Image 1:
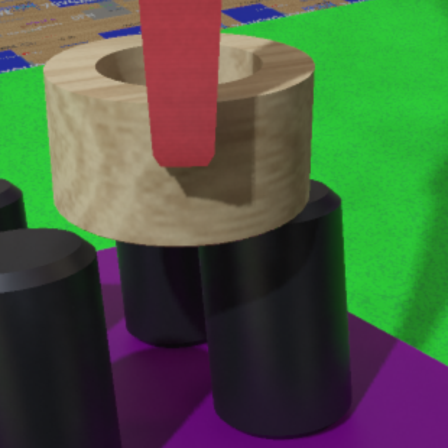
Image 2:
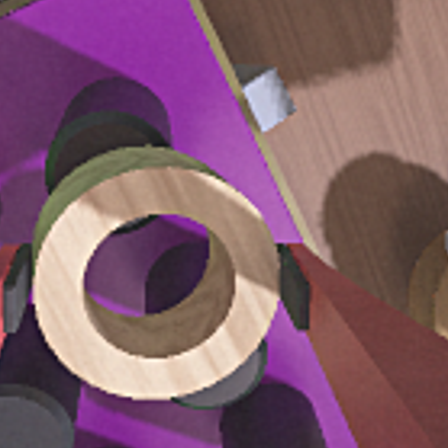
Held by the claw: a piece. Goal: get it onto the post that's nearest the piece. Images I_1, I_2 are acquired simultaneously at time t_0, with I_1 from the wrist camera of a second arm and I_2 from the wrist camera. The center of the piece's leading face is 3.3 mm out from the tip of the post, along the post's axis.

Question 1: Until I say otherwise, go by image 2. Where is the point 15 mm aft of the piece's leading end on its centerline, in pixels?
(154, 276)
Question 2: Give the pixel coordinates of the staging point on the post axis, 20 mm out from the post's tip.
(104, 210)
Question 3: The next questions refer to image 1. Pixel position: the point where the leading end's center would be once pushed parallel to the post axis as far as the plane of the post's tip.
(183, 210)
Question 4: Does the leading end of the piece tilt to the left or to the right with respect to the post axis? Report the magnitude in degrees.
left, 5°
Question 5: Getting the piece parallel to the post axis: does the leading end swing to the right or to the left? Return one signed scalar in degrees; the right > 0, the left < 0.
5
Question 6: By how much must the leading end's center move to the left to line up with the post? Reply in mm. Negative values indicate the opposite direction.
-13.9
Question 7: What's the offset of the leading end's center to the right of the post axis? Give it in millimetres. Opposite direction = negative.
-13.9
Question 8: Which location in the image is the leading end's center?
(181, 190)
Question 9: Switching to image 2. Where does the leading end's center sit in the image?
(142, 252)
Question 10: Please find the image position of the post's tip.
(109, 177)
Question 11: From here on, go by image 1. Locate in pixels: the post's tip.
(266, 192)
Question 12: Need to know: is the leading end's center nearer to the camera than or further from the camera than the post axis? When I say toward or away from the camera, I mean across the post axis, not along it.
nearer
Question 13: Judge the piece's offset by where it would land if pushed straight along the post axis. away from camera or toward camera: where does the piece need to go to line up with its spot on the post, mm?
away from camera, 6.1 mm
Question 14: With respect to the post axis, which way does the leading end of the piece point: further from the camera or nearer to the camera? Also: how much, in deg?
further, 8°
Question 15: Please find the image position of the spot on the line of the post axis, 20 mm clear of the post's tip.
(257, 74)
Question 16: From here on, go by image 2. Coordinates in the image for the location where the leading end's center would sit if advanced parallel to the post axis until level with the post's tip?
(142, 246)
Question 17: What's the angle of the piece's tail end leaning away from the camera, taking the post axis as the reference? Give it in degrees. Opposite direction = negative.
-5
